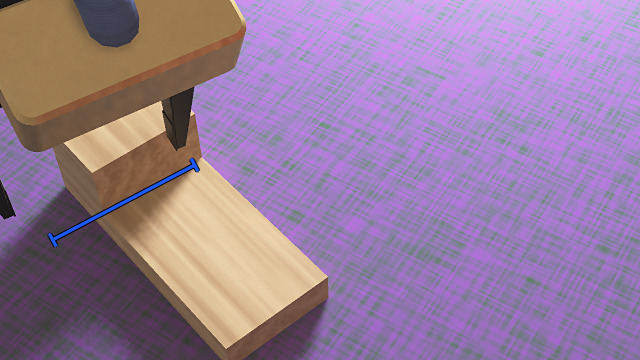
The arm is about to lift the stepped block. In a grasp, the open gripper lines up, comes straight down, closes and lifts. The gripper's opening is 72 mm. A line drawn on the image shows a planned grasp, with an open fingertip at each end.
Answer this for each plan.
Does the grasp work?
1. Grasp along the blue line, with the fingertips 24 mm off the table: No
